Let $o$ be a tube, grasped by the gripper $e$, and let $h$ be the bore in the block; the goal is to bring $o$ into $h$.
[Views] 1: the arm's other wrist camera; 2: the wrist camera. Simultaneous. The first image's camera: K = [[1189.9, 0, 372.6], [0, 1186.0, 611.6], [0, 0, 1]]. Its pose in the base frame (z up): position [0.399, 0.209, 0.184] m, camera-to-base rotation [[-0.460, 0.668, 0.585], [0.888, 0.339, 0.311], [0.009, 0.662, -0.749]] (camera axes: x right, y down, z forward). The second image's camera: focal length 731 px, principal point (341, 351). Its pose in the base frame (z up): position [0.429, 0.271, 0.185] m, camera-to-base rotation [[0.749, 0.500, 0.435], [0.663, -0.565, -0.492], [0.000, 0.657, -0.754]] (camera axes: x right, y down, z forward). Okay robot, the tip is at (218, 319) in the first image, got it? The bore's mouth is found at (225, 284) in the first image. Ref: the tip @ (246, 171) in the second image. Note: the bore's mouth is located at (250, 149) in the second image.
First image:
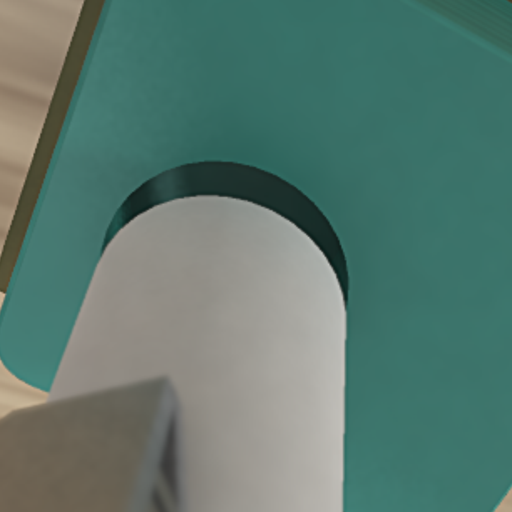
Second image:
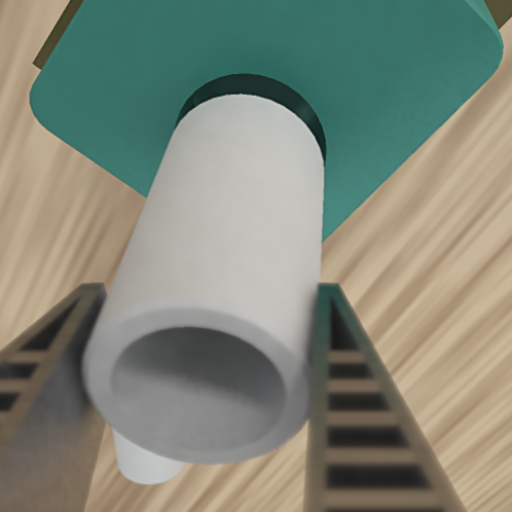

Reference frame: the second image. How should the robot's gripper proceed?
It's lined up and straight, so slide it straight in.
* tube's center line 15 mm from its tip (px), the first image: (203, 403)
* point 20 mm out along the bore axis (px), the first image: (205, 388)
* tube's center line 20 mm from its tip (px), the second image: (231, 241)
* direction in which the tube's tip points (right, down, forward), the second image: [0.00, -0.66, 0.75]
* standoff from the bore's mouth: 7 mm
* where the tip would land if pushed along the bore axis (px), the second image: (250, 149)
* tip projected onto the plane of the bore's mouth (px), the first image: (225, 284)
